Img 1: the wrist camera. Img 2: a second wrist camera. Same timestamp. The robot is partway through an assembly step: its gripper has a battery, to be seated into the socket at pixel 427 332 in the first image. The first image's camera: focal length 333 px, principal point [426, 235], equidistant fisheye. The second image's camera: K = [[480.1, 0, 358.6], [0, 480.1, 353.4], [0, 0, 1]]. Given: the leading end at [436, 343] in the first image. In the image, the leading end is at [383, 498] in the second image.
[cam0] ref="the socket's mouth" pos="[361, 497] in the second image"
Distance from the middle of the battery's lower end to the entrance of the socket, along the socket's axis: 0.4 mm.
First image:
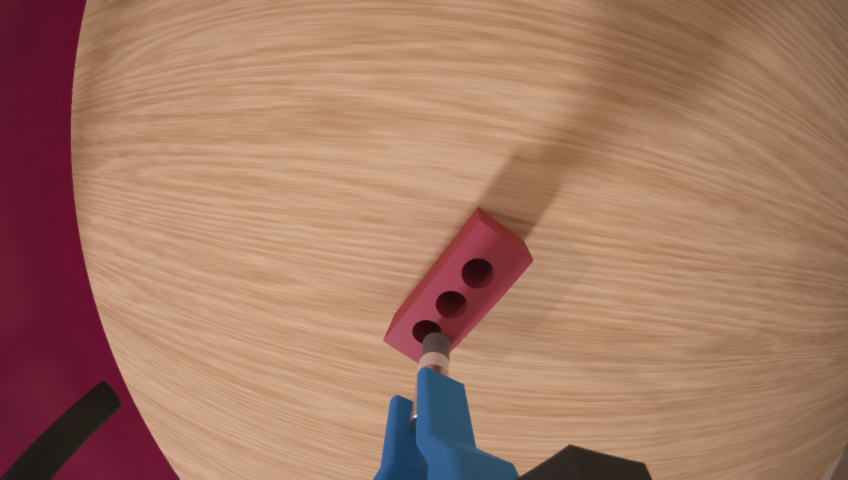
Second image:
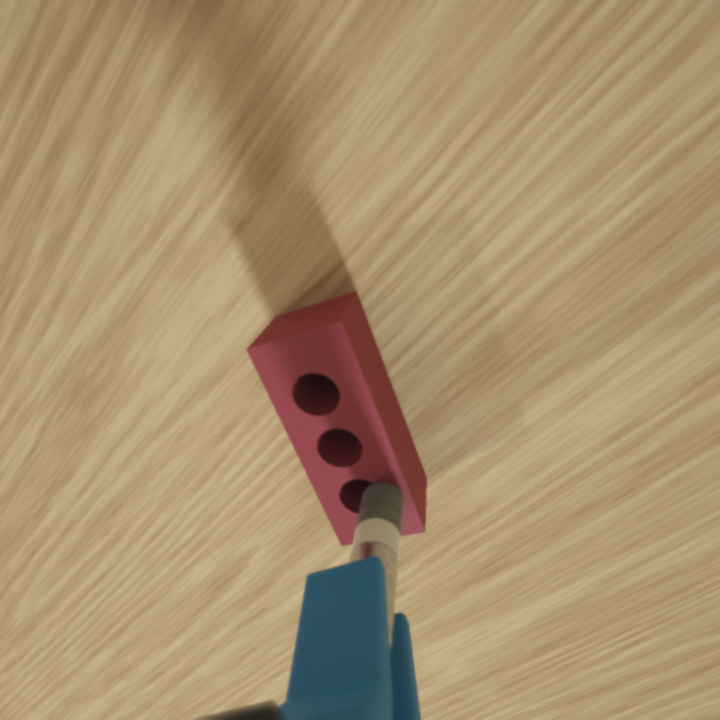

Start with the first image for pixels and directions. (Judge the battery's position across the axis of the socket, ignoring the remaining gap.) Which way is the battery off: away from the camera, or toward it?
away

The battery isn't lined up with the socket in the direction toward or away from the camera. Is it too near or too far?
Too far

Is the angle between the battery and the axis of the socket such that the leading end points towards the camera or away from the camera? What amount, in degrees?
Away, 2 degrees

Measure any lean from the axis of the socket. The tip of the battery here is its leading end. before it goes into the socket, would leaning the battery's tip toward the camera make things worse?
no
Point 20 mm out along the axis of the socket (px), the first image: [419, 364]
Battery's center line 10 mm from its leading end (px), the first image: [435, 358]
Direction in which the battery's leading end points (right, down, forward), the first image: [0.08, -0.26, 0.96]
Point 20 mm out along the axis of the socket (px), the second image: [348, 558]
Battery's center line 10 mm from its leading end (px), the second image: [379, 525]
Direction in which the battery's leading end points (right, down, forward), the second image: [0.14, -0.37, 0.92]
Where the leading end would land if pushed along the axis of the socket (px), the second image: [383, 497]
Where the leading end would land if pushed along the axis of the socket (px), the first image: [436, 342]
